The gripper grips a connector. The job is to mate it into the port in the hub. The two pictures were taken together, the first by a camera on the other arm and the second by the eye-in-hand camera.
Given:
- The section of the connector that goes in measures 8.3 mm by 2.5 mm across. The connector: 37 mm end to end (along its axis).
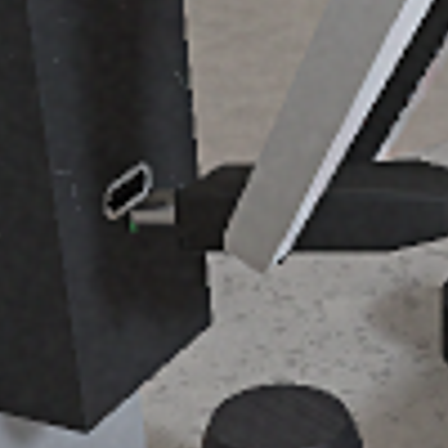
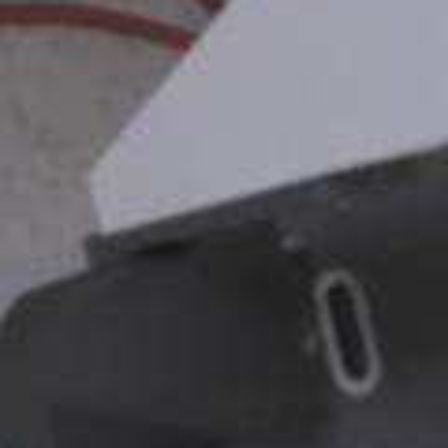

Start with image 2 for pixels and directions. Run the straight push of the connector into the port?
No. Tilt the connector's tail end 8 degrees up in the image and 5 degrees away from the camera, pivoting on its tip. Roll it 8 degrees counterclockwise, as seen from its tail end. Shift the connector 4.3 mm down in the image. Then push it straight in.

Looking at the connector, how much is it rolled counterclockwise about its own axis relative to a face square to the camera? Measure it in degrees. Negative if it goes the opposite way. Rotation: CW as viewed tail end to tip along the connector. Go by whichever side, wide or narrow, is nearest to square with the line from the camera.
-17

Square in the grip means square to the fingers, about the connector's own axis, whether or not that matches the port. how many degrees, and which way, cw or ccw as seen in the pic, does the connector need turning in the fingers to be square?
4° ccw

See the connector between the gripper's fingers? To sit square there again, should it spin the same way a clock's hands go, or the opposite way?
It should spin the opposite way to a clock's hands, by 4°.
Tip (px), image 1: (144, 207)
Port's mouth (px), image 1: (127, 191)
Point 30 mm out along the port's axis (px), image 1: (356, 223)
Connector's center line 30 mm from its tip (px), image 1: (395, 205)
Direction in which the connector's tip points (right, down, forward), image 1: [-0.84, -0.06, 0.54]
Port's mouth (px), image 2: (347, 332)
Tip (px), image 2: (302, 287)
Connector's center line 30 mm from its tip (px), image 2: (84, 392)
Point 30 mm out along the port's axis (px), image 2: (103, 390)
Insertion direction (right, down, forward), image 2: [0.65, -0.15, 0.75]
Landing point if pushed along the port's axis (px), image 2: (338, 280)
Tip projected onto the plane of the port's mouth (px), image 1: (108, 202)
